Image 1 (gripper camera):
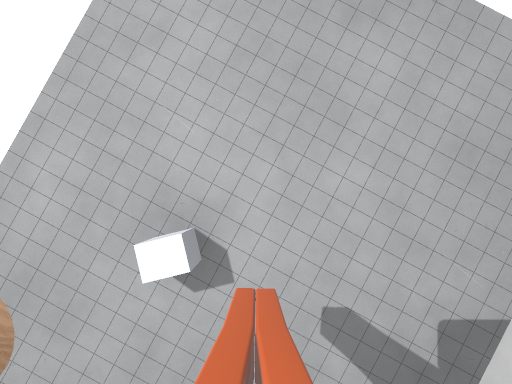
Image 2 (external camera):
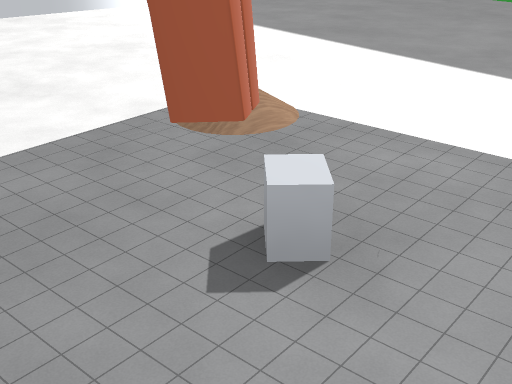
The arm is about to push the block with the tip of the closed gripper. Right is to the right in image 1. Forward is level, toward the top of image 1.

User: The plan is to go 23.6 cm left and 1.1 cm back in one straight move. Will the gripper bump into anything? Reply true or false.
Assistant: false
